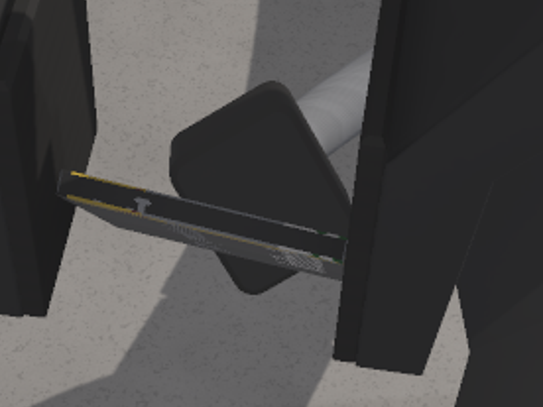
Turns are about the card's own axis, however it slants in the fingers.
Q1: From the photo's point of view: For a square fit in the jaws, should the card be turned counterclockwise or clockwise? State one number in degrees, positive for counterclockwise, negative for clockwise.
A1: 5.1
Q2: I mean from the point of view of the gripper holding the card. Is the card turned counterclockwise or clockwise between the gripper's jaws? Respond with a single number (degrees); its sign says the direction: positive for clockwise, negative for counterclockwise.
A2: 5.1
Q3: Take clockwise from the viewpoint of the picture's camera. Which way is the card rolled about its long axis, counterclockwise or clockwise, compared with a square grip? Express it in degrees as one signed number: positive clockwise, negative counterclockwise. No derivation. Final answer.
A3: 5.1
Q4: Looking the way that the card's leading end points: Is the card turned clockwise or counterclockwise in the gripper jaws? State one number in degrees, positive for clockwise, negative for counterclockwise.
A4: 5.1
